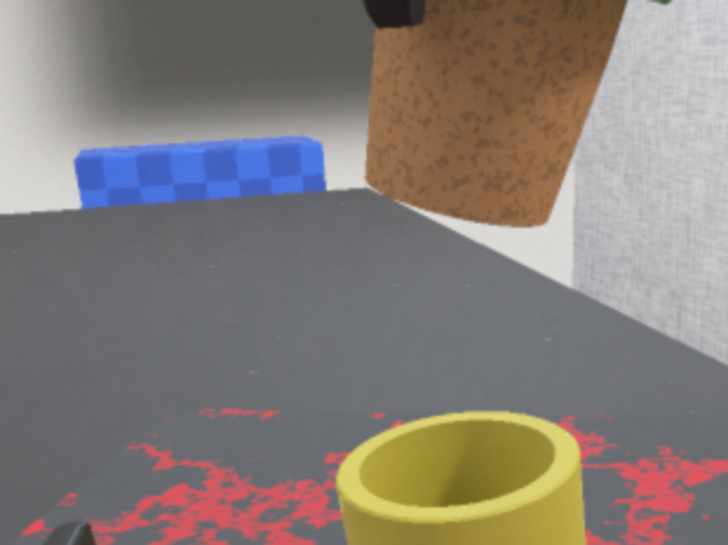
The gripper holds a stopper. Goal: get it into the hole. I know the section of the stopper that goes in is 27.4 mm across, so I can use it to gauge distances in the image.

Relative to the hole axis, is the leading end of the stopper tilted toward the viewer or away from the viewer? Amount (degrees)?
1 degree away

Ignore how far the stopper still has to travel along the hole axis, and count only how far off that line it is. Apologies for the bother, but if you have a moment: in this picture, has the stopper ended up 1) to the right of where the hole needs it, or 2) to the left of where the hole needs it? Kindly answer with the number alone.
1

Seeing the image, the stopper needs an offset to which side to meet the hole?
The left

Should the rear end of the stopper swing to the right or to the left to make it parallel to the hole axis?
left

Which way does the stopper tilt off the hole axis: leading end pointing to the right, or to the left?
left

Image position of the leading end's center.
[457, 197]

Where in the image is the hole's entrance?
[456, 459]

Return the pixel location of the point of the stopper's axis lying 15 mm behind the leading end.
[485, 67]

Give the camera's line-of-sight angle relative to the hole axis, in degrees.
65

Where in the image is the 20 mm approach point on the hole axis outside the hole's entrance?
[438, 322]

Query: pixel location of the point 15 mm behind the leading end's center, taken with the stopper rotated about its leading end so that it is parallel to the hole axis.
[442, 65]

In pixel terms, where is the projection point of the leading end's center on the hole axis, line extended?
[423, 203]

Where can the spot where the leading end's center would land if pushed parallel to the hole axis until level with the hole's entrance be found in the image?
[486, 454]

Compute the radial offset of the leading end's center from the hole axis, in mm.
4
